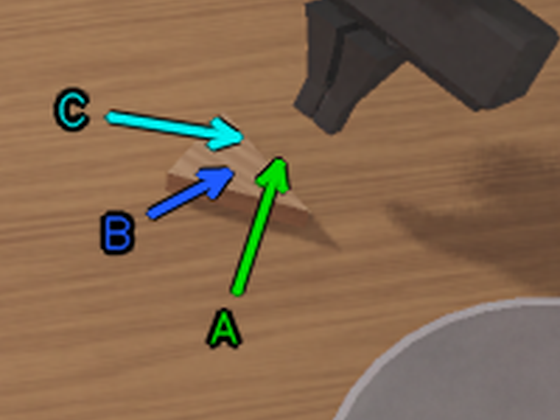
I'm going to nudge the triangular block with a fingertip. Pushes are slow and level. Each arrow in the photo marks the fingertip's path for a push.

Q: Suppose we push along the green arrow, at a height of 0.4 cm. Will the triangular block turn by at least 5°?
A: Yes.
